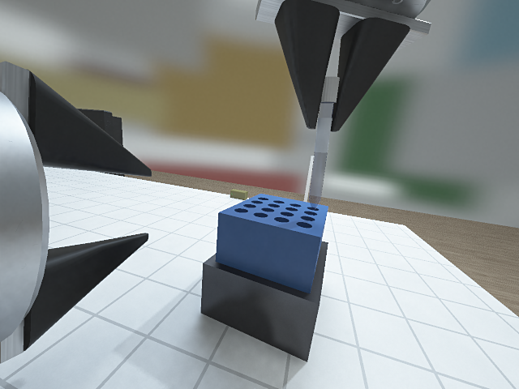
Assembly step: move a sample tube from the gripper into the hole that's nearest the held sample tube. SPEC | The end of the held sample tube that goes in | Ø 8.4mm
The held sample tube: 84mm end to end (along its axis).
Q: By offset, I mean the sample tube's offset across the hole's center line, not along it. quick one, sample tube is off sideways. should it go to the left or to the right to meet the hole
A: to the left

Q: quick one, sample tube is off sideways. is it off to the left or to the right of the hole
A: to the right

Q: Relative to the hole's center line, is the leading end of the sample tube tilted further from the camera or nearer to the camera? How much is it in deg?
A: 7 deg further

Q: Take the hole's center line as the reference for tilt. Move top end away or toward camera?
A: away

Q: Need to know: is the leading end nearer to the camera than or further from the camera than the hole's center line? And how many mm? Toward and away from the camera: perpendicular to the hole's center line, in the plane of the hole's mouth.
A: Unclear from this view: somewhere between 9.0 mm nearer and 3.0 mm further. A closer look or another angle would help.

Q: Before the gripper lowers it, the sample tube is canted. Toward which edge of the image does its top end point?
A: Left
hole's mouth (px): [307, 218]
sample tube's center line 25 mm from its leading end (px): [317, 176]
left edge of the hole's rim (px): [300, 217]
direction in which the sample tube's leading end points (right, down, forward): [-0.02, 0.94, 0.34]
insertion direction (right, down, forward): [-0.10, 0.97, 0.24]
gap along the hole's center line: 8.4 mm
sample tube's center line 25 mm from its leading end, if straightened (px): [319, 175]
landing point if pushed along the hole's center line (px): [311, 220]
